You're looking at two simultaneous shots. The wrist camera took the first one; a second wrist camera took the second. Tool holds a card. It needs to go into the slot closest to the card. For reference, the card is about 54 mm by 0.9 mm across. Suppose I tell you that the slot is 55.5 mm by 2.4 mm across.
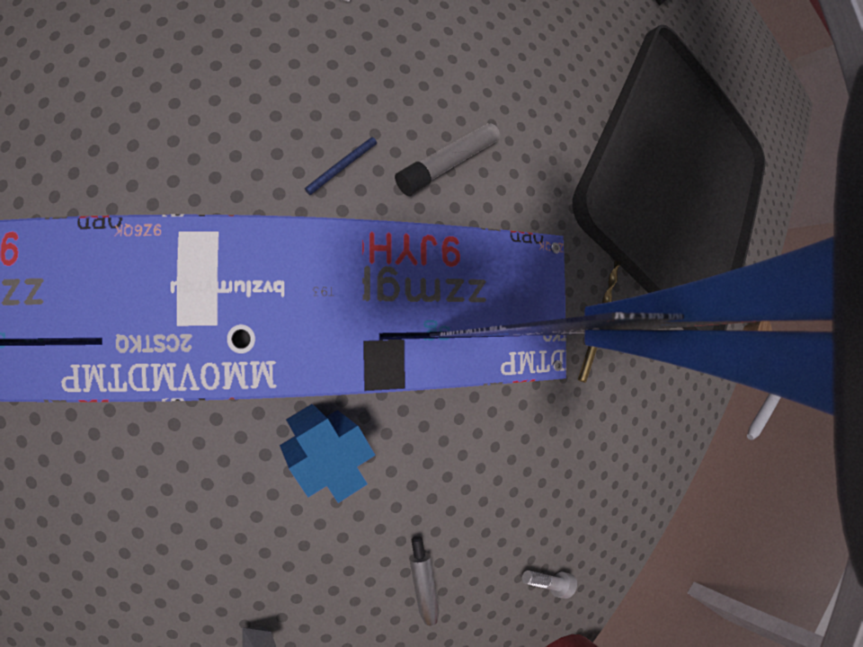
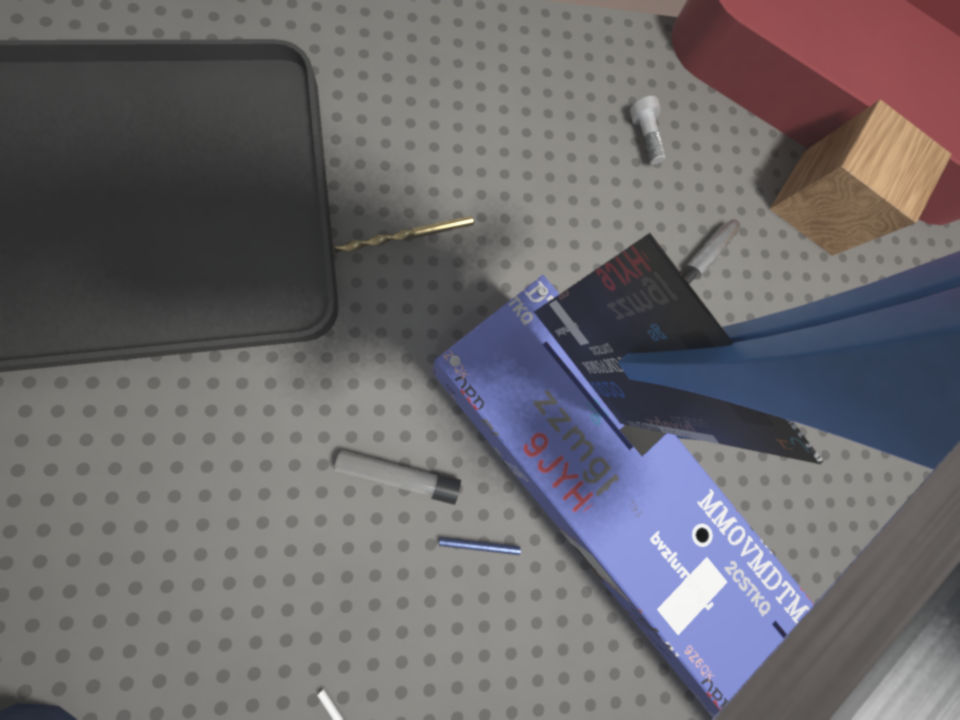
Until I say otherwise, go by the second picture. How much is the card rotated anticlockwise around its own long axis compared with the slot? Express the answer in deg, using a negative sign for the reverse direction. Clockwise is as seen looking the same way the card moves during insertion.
-1
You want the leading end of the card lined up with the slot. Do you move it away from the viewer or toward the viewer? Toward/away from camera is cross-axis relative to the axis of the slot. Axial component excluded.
Away
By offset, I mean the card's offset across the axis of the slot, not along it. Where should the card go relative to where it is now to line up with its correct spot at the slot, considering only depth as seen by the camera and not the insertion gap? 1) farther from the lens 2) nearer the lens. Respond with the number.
1
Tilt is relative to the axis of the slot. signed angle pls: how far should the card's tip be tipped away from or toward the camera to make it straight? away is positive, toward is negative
-2°
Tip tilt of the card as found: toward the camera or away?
As found, the tip is tilted 2° away from the camera.
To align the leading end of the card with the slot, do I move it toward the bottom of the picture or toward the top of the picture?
Down
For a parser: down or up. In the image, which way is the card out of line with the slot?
up
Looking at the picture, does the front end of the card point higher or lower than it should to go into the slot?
higher
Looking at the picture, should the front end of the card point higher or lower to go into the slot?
lower
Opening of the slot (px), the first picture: (455, 334)
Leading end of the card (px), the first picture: (504, 334)
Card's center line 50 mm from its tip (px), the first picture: (598, 326)
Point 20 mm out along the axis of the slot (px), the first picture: (483, 335)
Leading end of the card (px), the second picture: (577, 367)
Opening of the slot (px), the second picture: (587, 395)
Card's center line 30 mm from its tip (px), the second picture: (610, 363)
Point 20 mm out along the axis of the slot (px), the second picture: (608, 392)
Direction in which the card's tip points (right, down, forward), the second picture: [-0.12, 0.06, 0.99]
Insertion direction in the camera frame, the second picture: [-0.13, 0.13, 0.98]
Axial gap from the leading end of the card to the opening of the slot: 11.5 mm
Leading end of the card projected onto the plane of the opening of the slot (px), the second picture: (567, 370)
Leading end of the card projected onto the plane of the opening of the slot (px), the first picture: (487, 334)
